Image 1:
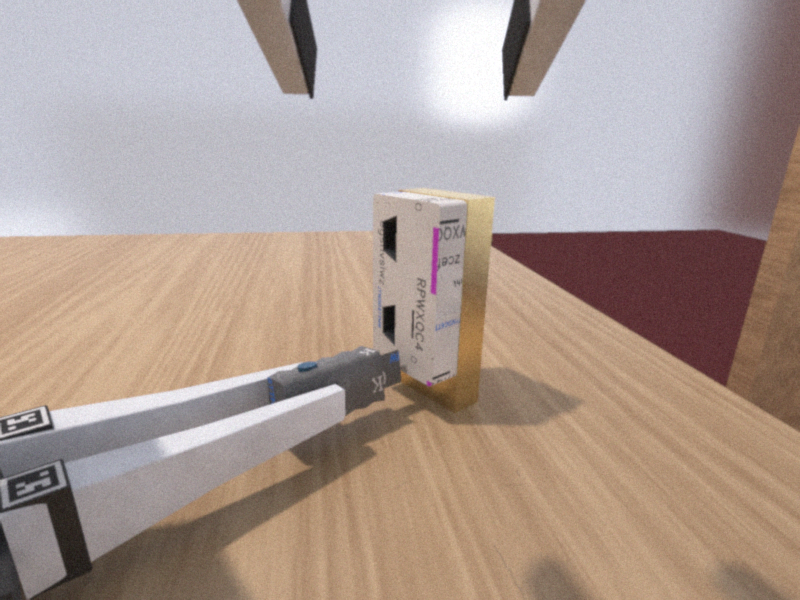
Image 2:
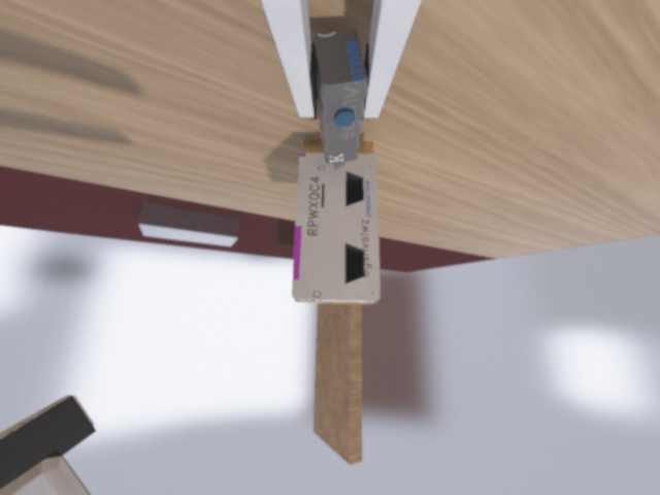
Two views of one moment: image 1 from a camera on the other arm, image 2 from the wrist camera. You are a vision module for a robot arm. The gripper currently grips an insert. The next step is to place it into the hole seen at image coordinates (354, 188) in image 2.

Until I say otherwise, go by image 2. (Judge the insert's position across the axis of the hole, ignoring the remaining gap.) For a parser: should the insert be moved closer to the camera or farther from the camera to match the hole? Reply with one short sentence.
It should be moved closer to the camera.

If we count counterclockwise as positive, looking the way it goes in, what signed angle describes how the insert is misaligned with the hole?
10°

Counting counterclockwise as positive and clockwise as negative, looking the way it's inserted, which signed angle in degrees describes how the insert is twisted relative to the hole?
10°

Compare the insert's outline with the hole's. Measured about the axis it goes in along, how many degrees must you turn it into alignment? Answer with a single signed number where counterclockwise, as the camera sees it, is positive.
-10 degrees

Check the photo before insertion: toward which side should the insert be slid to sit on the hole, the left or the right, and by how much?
The right, 12.0 mm

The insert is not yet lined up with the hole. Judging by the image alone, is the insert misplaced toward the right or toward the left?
Toward the left

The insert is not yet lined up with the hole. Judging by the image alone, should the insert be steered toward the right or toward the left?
Toward the right
